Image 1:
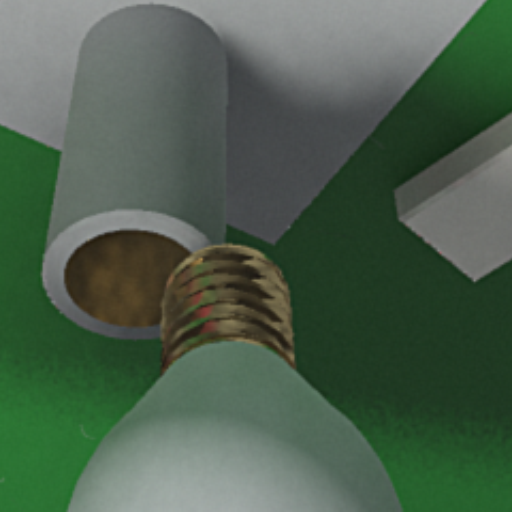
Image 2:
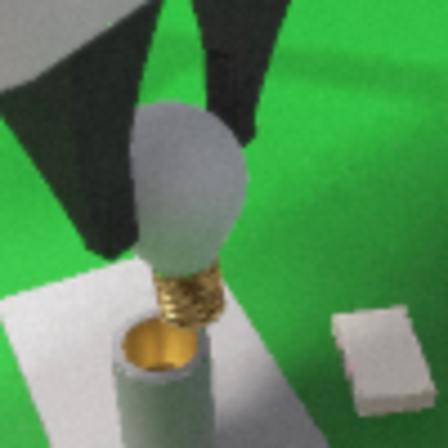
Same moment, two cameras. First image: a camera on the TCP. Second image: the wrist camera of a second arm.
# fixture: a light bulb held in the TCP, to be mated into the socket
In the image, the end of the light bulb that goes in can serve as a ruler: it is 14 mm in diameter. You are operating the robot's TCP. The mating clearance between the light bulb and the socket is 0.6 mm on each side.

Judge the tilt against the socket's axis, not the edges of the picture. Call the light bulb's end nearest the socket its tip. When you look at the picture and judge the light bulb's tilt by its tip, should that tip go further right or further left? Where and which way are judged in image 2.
The tip should go further left.

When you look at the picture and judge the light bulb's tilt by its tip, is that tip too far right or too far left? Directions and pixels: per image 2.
The tip is too far right.

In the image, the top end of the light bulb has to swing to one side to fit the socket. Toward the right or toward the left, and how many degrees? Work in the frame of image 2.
Toward the right, 5°

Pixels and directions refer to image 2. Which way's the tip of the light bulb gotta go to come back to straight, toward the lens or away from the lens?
Away

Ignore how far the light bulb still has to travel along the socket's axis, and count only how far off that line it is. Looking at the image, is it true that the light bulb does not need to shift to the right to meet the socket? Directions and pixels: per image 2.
Yes

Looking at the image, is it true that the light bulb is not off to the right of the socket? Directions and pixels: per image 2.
No

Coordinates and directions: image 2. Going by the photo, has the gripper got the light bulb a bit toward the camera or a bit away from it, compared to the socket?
A bit away from the camera, 7 mm.

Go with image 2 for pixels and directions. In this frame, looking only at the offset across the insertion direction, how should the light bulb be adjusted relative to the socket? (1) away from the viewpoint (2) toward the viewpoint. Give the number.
2
